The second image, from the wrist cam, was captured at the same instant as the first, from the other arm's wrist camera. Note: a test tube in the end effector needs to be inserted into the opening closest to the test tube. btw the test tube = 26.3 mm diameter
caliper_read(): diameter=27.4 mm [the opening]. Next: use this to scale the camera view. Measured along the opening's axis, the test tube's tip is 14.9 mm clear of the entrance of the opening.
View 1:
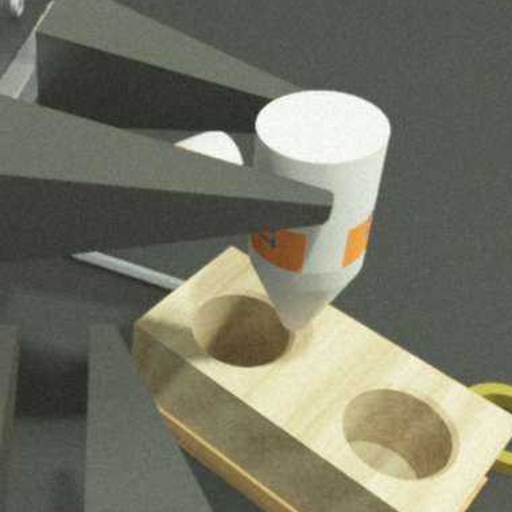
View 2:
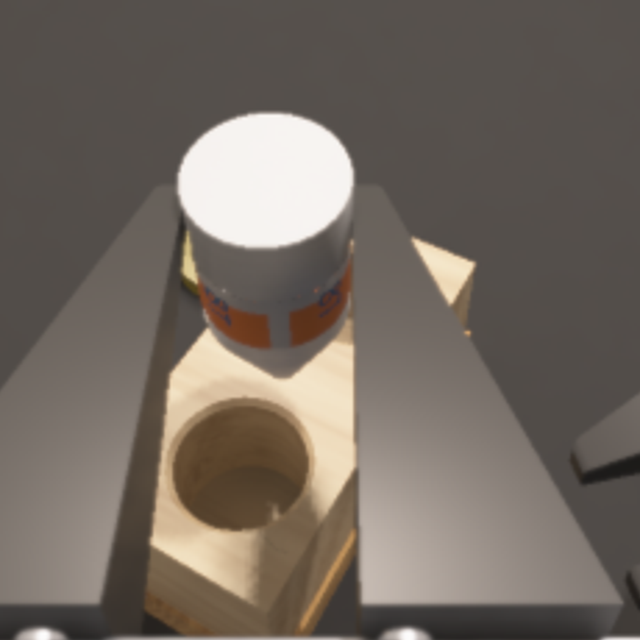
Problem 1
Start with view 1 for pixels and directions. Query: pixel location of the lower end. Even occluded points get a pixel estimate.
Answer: (294, 321)
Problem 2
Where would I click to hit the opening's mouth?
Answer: (241, 326)
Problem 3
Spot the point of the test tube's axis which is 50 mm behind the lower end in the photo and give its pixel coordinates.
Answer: (317, 159)
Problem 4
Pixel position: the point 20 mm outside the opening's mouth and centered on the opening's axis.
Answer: (252, 275)
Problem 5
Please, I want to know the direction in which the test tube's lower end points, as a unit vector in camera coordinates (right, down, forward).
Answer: [0.07, 0.70, 0.71]
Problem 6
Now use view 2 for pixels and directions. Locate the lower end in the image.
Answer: (282, 365)
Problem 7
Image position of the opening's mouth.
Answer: (240, 462)
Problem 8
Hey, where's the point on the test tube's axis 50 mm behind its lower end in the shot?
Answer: (268, 210)
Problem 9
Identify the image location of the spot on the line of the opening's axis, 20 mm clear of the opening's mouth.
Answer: (233, 406)
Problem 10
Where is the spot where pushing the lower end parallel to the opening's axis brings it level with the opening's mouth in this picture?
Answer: (285, 406)
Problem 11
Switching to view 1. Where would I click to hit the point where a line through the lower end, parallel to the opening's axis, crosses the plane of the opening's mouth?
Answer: (284, 358)
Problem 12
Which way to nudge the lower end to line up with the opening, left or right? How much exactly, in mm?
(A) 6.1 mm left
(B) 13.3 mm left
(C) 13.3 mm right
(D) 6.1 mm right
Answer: B
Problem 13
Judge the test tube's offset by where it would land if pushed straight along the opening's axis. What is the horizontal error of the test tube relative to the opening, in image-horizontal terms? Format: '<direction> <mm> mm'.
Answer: right 13.3 mm
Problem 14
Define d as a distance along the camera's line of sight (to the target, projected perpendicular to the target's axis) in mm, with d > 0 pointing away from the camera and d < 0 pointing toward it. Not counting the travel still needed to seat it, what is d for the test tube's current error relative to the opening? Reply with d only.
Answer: -7.7
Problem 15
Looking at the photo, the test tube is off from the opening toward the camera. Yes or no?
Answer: Yes
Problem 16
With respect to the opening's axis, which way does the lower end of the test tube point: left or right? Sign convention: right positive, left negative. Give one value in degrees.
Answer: 6
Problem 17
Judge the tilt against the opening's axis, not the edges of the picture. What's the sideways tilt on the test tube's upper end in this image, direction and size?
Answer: Left, 6°
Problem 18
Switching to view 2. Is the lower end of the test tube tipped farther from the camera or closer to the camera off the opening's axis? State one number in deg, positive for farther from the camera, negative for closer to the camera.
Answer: 6
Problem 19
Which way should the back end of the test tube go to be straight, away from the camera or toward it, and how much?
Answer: Away from the camera, 6 degrees.
